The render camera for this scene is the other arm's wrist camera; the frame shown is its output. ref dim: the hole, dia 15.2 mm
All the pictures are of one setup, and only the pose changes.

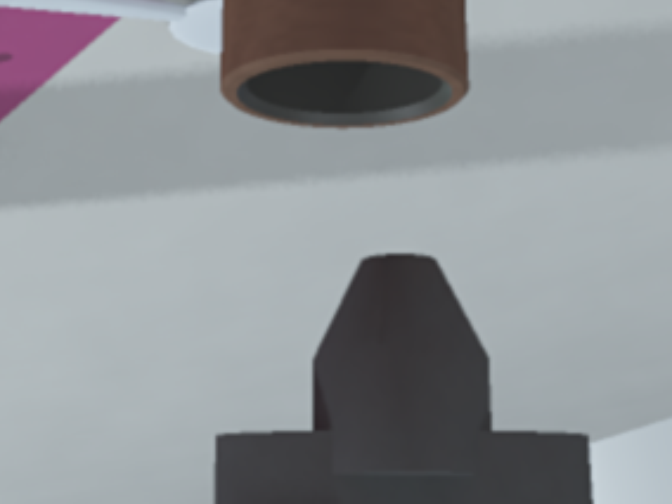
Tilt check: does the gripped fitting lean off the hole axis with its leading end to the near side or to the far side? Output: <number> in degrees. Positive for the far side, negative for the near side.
0
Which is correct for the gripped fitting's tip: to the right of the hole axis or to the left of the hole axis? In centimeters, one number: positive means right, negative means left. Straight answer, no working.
0.40
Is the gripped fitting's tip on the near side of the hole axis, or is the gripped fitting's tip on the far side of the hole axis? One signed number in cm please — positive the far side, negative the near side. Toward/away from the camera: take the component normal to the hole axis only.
0.51
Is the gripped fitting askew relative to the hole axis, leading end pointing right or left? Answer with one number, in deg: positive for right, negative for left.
0
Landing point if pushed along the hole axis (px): x=395, y=113
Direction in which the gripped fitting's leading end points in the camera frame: [0.00, -0.92, 0.39]
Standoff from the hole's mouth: 1.18 cm

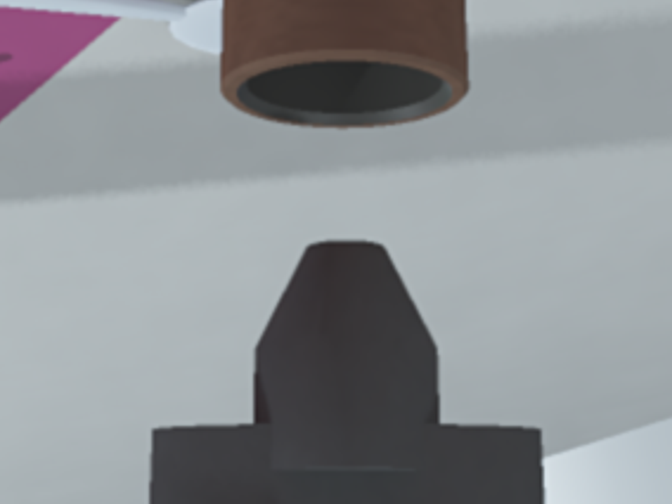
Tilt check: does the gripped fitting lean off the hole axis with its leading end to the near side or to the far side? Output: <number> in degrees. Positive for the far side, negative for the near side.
0
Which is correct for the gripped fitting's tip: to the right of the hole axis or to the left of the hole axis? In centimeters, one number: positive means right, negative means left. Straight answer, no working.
0.00
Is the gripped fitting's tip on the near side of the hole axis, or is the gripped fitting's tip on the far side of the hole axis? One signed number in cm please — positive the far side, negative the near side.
0.00
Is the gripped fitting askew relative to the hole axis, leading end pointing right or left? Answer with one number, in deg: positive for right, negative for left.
0
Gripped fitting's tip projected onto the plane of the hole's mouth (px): x=344, y=95
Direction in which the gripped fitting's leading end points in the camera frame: [0.00, -0.92, 0.39]
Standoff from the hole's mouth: 1.19 cm
